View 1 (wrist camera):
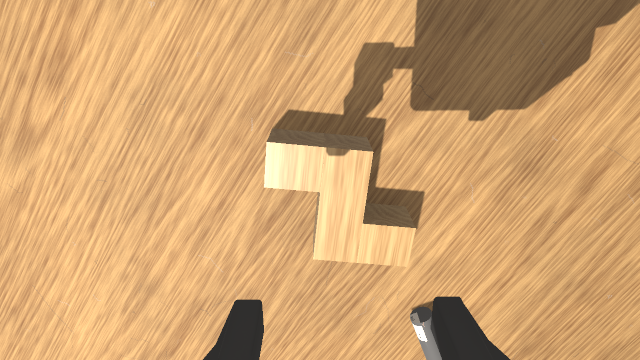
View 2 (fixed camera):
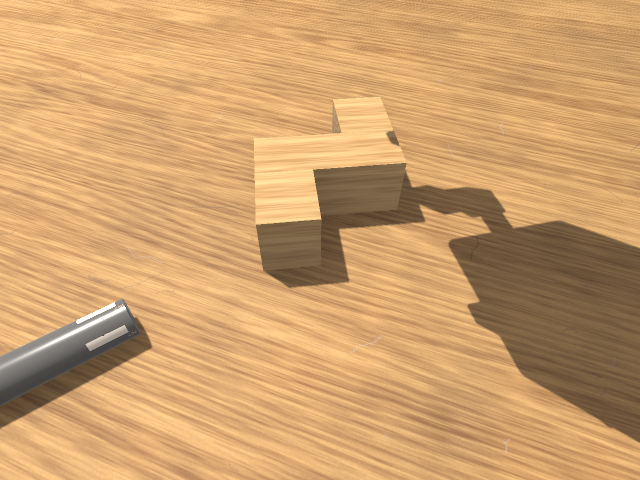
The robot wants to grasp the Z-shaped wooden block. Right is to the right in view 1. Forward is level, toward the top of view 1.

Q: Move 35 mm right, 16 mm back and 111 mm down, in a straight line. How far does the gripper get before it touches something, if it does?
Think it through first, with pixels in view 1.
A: Path of the gripper's tip: [347, 314] to [390, 217]
Height above the table: 128 mm to 18 mm
After 104 mm, a finger hits the Z-shaped wooden block at [334, 214].
Answer: About 104 mm

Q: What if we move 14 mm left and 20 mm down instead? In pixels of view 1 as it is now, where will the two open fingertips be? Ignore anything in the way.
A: [234, 282] and [384, 280]

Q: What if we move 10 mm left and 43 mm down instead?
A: [253, 252] and [385, 250]

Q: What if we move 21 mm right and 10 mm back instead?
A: [321, 338] and [485, 335]

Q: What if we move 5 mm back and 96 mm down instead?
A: [283, 213] and [387, 212]
